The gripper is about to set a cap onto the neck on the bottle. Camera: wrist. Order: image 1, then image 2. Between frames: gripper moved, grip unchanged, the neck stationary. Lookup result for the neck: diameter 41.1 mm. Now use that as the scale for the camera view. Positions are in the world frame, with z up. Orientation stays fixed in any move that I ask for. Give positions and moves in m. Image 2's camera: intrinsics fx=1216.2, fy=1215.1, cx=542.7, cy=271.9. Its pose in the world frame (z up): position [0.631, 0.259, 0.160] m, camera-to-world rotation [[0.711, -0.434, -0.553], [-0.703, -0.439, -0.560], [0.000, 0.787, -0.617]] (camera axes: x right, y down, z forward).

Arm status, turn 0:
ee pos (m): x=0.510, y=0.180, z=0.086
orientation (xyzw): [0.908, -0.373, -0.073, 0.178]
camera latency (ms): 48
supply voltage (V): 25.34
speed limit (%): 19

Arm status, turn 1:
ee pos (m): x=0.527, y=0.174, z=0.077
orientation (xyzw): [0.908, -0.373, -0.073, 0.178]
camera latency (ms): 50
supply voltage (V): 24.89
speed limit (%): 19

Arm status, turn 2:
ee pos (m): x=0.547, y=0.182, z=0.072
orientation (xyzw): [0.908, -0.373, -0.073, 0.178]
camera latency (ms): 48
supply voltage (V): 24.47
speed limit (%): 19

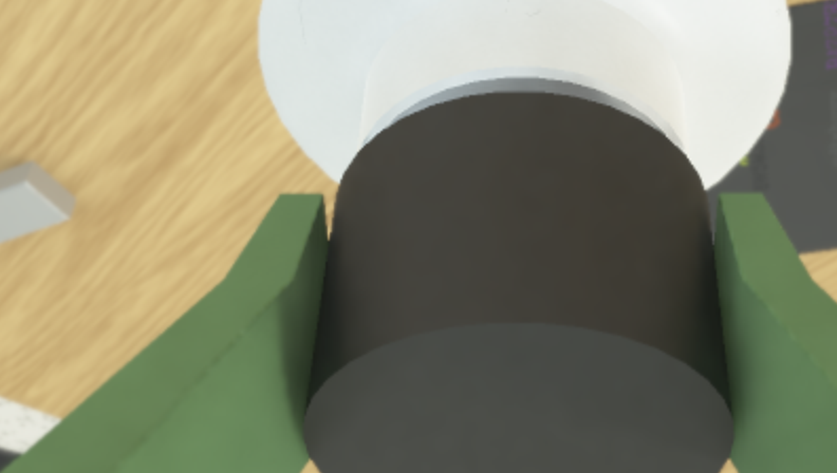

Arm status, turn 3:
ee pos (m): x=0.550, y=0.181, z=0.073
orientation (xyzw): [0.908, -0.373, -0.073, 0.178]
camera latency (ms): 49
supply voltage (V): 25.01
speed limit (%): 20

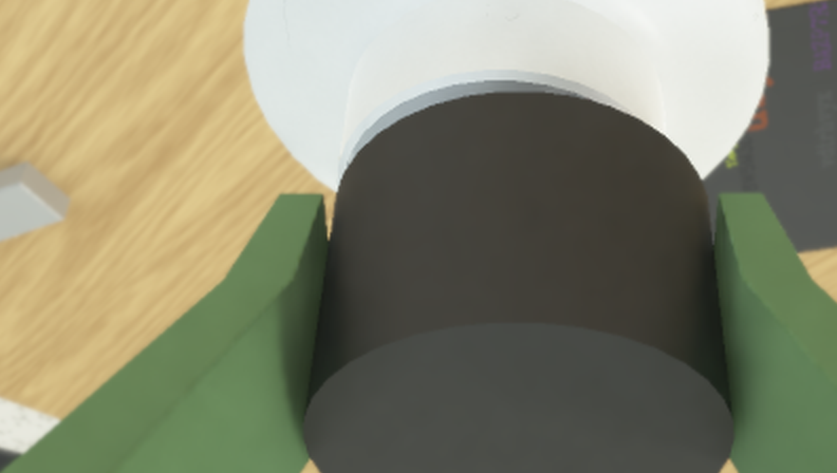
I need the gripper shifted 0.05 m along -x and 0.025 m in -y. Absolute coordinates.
x=0.500, y=0.156, z=0.073
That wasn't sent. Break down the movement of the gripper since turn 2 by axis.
x=0.003, y=-0.001, z=0.001
